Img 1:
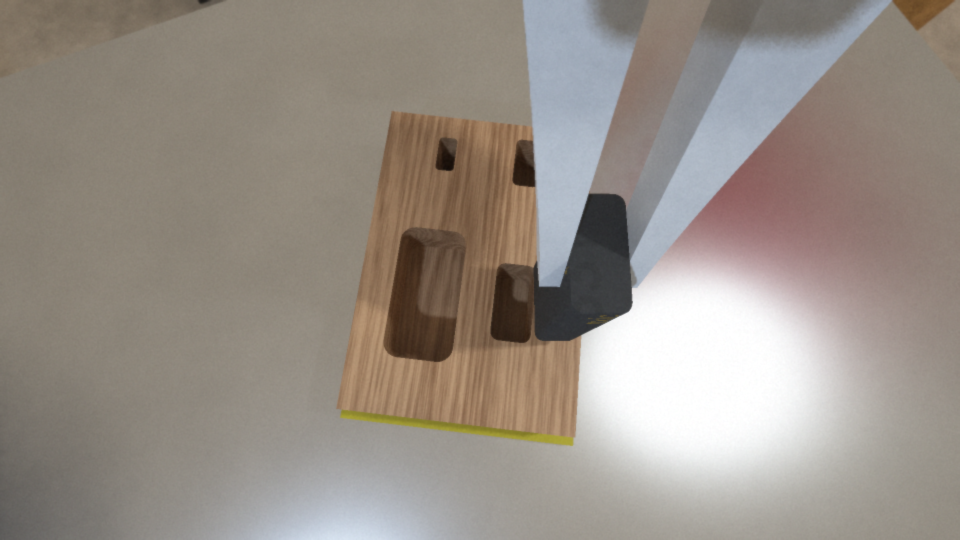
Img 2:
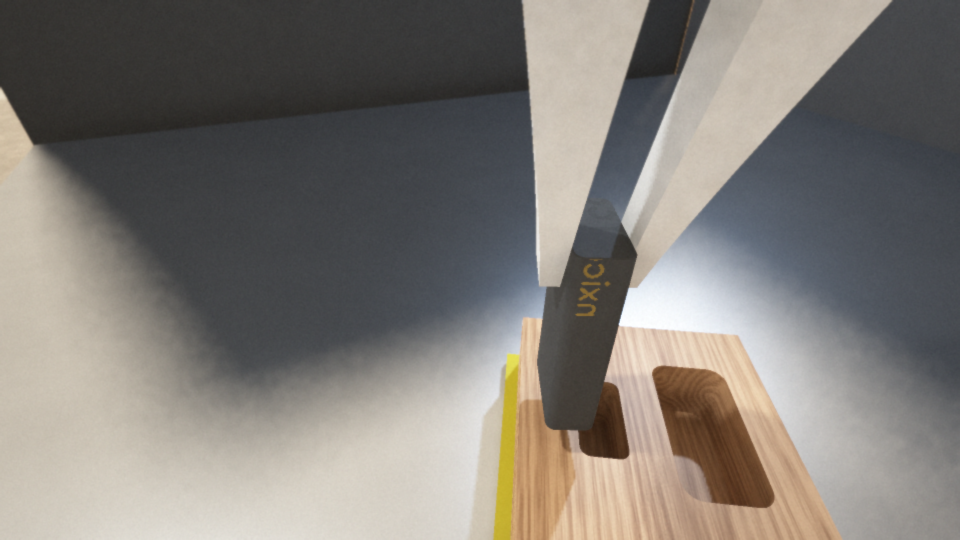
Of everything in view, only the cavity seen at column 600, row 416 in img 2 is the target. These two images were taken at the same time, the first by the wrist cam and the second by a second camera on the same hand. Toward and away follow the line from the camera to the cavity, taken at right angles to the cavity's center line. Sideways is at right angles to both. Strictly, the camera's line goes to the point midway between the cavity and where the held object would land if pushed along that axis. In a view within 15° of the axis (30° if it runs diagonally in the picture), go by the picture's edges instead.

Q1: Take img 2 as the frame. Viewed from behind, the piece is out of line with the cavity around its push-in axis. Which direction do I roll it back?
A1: Clockwise

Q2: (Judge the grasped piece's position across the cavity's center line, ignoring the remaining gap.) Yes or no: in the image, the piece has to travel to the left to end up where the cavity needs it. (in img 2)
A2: No
